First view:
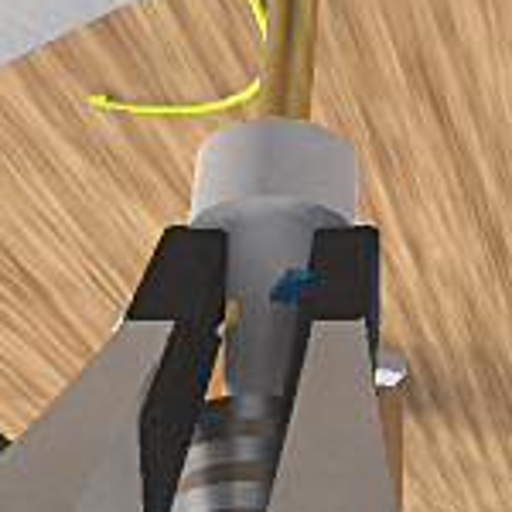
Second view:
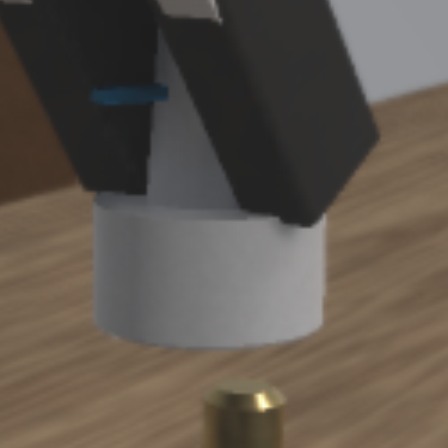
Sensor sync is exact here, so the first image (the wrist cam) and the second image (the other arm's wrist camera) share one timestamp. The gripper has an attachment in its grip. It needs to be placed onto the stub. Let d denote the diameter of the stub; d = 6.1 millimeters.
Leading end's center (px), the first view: (278, 161)
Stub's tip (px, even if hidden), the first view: (281, 138)
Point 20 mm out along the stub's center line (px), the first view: (265, 310)
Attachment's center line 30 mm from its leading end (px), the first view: (256, 453)
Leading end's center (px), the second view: (206, 323)
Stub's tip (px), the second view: (244, 386)
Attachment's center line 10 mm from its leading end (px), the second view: (208, 186)
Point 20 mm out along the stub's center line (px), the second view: (254, 118)
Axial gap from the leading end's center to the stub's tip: 5.5 mm
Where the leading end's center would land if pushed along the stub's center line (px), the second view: (204, 395)
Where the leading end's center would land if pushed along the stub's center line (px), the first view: (282, 117)
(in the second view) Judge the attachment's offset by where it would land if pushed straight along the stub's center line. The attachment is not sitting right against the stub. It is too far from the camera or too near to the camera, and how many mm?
Too near to the camera, by 3.0 mm.
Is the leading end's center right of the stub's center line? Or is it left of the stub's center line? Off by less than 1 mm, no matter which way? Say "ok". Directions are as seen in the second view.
Left
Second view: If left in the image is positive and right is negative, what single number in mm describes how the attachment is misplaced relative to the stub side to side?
+2.9 mm
